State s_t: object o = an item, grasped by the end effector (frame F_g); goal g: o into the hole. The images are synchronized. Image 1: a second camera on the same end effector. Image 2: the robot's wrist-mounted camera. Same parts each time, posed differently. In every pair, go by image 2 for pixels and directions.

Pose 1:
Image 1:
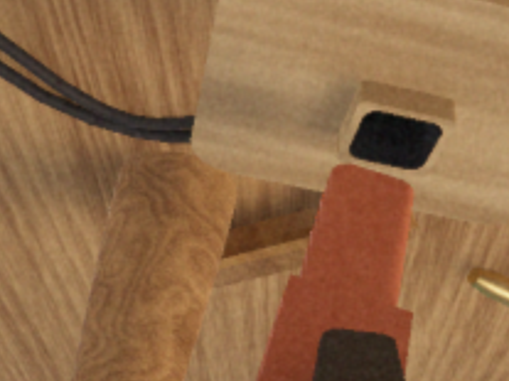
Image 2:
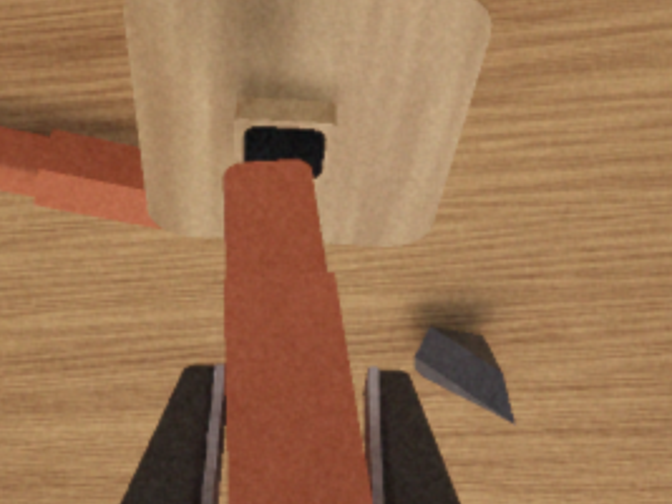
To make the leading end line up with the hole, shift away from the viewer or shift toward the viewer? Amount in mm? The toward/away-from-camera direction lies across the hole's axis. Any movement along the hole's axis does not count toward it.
Away, 3.4 mm
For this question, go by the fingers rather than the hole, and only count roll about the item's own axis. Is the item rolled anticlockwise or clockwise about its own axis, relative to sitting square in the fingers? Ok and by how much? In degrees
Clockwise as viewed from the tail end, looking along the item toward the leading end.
Clockwise, 0.4°

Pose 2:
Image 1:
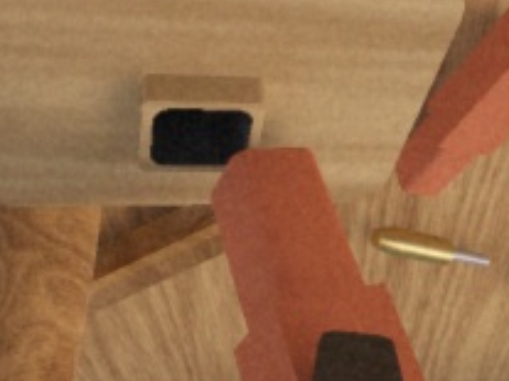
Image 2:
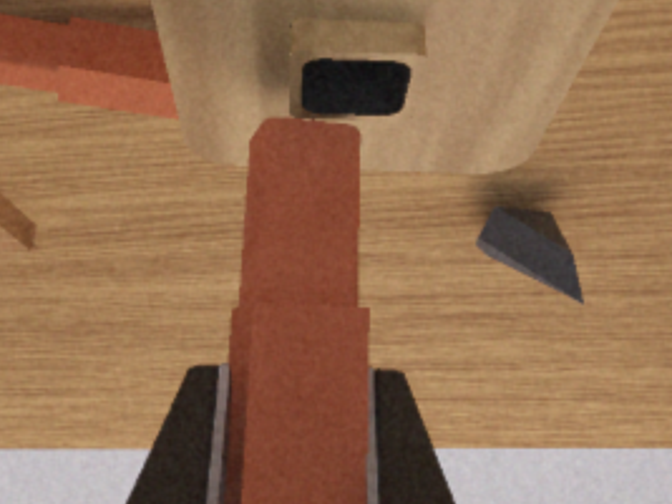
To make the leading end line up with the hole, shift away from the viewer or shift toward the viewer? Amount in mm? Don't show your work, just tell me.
Toward, 8.2 mm
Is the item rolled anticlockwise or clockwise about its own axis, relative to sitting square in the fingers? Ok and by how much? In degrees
Clockwise, 13.1°

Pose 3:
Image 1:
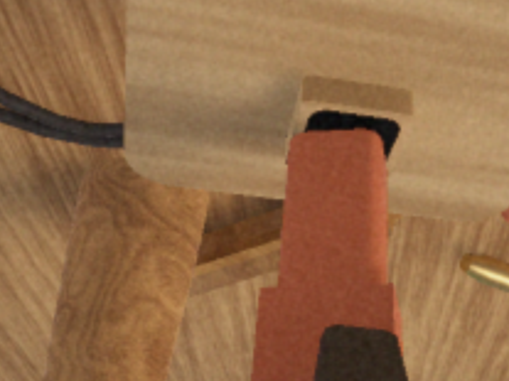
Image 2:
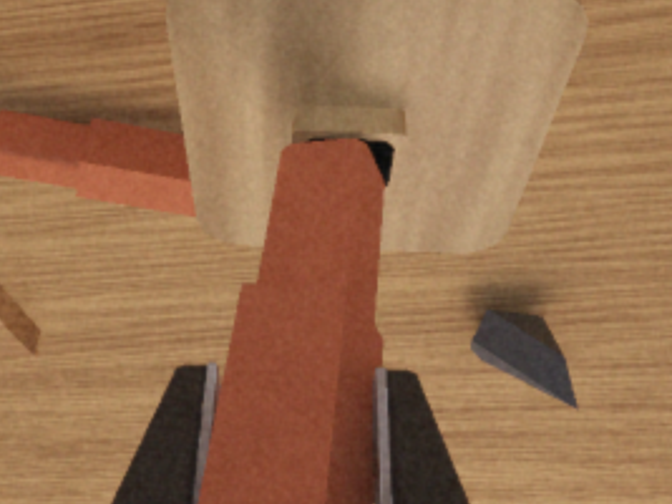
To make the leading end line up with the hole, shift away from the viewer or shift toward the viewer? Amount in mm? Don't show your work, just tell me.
Away, 0.9 mm
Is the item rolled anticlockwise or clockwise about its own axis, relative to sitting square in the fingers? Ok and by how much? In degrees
Anticlockwise, 20.1°

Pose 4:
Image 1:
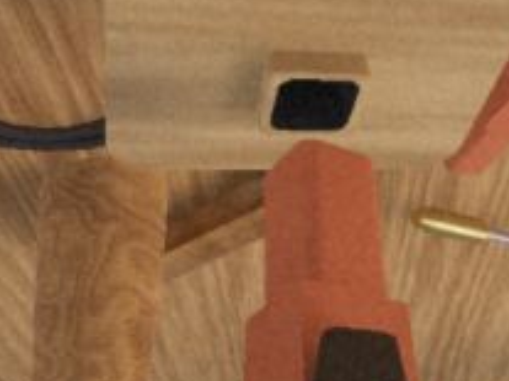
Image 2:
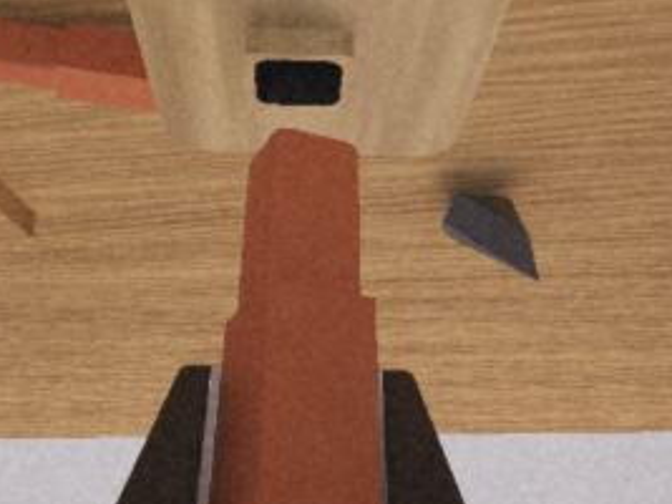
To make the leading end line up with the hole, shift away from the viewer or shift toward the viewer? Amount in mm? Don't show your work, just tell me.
Away, 1.1 mm
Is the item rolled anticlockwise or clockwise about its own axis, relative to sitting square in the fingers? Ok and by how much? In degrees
Clockwise, 21.9°

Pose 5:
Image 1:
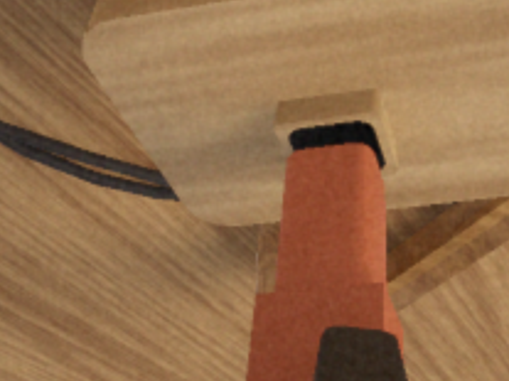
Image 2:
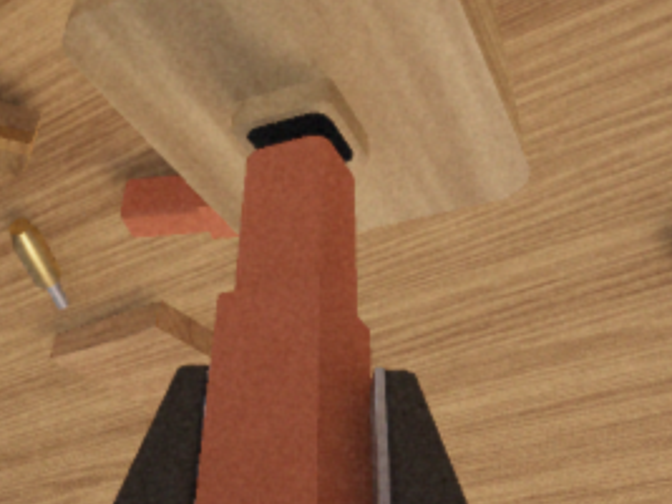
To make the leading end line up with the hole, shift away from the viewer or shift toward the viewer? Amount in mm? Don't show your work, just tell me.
0.0 mm
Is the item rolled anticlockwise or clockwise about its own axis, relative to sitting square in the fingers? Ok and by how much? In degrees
Anticlockwise, 25.6°
